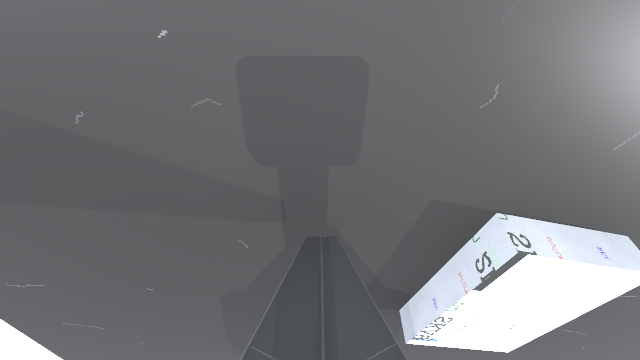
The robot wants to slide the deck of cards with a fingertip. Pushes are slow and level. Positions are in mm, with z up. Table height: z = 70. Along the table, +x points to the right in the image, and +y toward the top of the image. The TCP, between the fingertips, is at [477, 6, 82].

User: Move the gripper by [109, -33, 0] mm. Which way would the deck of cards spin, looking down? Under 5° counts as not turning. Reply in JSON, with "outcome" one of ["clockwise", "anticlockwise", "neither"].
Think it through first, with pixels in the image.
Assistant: The push goes from [321, 244] to [561, 284].
In the image, it goes mostly right.
The center of mass is at [503, 296]. Projected to the push's height, it's at [505, 301].
The push's line passes above the center of mass.
Pushing right, above the center of mass, turns it clockwise.
Answer: {"outcome": "clockwise"}

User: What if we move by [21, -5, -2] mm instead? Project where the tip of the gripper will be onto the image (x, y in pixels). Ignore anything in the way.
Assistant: [375, 246]

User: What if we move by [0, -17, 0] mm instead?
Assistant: [321, 268]
